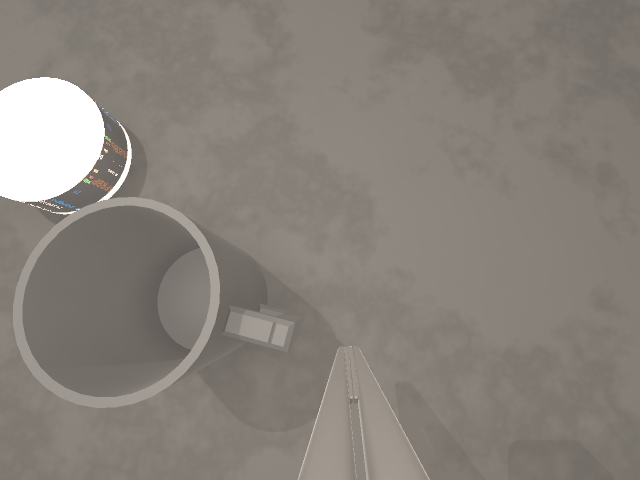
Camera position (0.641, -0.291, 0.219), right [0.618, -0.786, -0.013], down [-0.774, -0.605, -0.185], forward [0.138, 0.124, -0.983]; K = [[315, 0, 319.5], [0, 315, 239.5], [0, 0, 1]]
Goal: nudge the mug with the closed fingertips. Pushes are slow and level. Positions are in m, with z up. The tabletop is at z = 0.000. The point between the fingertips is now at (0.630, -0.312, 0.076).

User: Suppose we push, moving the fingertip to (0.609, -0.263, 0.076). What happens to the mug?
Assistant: It slides along with almost no turn.

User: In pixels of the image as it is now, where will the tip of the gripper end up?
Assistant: (230, 316)

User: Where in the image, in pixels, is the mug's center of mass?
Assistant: (194, 300)

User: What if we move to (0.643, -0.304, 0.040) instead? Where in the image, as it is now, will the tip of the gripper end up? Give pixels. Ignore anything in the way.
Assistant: (344, 310)

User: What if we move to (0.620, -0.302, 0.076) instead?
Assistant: (315, 353)
